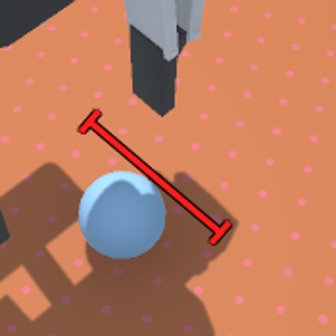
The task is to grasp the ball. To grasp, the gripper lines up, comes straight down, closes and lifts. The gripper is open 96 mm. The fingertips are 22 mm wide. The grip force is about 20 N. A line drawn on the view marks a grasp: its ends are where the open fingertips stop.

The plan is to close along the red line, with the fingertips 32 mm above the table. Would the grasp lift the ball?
No.
